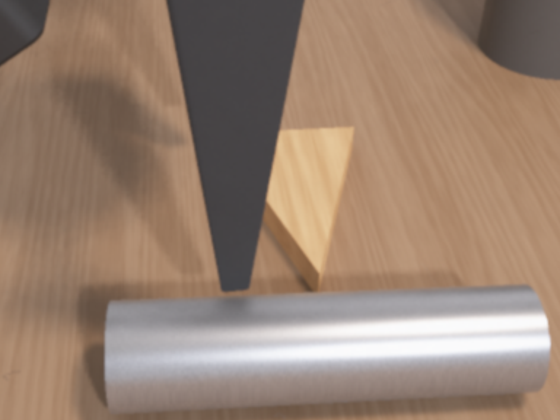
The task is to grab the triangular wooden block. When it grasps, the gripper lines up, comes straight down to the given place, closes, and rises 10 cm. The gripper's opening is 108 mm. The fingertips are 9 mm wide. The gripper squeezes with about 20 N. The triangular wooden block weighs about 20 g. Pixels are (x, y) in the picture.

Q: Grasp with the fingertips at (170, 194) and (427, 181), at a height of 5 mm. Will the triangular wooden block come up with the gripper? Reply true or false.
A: true
